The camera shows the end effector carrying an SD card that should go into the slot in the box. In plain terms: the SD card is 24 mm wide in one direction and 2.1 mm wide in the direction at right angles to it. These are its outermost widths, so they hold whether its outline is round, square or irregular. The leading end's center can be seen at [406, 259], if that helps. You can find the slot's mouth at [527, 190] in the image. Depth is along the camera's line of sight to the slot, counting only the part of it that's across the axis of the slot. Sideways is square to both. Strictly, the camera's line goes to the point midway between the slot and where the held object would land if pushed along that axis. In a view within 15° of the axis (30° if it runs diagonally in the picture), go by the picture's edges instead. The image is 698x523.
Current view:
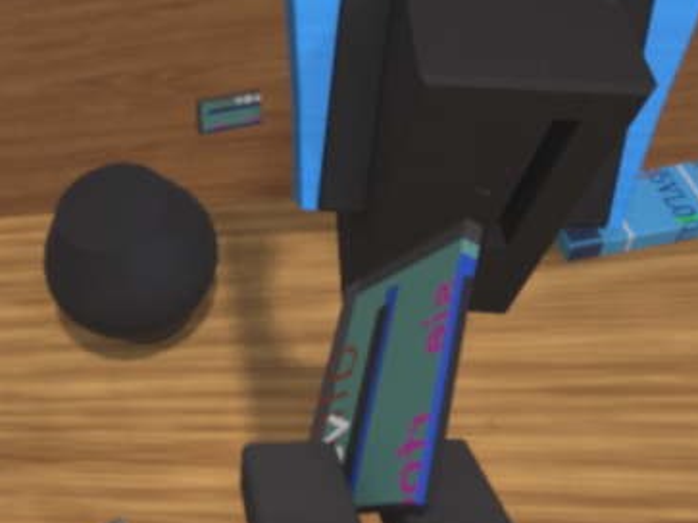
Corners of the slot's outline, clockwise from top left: [553, 119], [581, 120], [506, 248], [483, 246]
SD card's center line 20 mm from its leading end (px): [374, 408]
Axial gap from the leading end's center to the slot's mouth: 18 mm
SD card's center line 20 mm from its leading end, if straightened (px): [425, 403]
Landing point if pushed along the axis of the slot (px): [393, 158]

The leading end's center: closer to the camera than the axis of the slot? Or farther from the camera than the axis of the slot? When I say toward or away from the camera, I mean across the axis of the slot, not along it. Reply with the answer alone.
Closer

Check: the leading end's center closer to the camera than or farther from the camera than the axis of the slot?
Closer

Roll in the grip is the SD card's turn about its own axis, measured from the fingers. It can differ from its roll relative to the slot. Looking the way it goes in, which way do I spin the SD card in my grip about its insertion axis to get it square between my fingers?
Counterclockwise

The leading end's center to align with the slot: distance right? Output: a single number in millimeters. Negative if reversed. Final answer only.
+16

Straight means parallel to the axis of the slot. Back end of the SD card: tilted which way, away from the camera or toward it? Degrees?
Away from the camera, 4.1°

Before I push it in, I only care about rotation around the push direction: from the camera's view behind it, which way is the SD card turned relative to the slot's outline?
Clockwise
